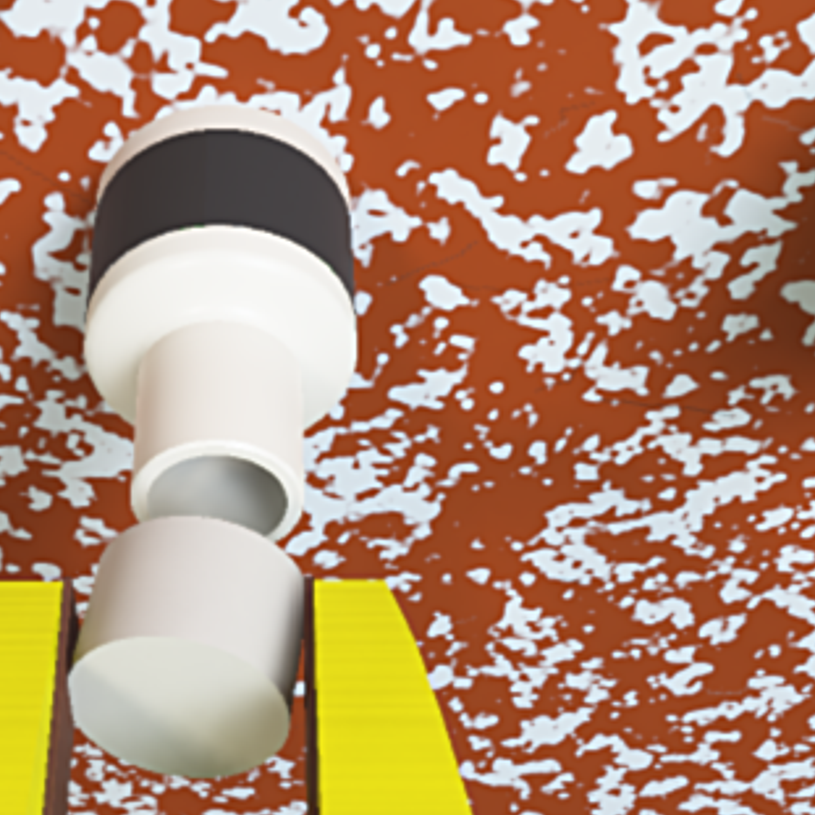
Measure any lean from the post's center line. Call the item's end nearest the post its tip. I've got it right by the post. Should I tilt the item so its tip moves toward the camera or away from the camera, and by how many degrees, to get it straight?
Tip toward the camera, 3°
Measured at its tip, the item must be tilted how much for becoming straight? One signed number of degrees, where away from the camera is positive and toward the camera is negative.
-3°
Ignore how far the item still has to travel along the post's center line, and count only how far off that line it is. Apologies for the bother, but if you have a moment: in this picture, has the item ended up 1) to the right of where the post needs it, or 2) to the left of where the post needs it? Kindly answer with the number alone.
2
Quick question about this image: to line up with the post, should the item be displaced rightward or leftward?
It should be displaced rightward.
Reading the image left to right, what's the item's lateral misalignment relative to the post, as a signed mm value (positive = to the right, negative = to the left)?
-1.1 mm
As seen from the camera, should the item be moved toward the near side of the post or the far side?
near
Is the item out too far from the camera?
Yes
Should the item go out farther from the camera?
No
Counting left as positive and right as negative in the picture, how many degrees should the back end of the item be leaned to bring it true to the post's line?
-8°
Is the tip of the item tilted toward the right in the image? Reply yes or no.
yes
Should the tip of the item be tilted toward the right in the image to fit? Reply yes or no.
no
